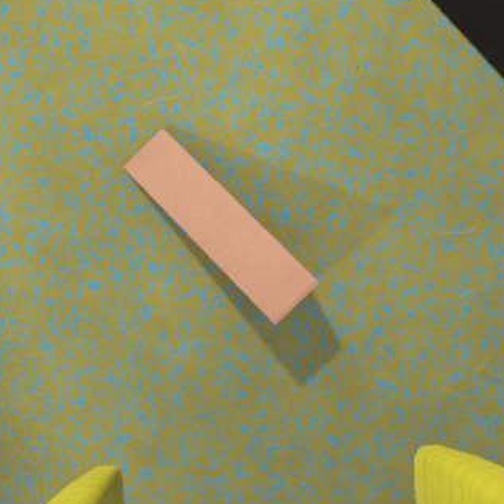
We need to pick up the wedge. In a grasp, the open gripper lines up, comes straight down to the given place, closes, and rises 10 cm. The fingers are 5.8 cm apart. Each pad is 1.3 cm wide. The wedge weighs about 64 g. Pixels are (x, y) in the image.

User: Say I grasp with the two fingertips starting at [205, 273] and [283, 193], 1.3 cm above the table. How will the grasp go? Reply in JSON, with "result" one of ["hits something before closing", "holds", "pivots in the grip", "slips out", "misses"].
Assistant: {"result": "holds"}
